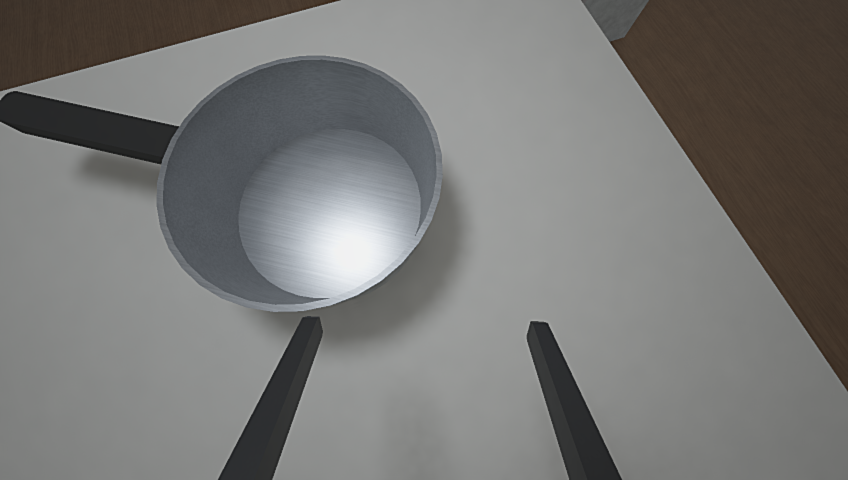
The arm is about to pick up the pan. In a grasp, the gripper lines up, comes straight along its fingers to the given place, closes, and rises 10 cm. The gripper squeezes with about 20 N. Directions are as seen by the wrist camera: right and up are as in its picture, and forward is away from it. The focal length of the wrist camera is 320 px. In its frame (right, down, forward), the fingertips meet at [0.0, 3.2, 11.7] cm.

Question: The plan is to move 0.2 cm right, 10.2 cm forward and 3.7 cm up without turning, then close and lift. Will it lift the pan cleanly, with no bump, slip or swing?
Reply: No

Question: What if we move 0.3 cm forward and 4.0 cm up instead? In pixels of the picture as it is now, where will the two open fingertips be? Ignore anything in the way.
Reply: [323, 215] and [525, 219]

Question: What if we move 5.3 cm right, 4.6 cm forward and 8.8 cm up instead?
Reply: [453, 128] and [602, 130]

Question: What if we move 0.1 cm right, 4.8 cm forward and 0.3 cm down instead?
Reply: [352, 304] and [499, 307]

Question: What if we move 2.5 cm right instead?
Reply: [388, 324] and [595, 328]

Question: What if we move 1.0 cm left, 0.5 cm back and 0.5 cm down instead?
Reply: [286, 341] and [503, 346]

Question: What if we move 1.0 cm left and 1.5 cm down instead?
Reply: [294, 364] and [501, 369]

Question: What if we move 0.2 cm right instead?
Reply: [327, 324] and [534, 328]

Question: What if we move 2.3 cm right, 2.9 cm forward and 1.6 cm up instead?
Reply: [391, 273] and [558, 276]
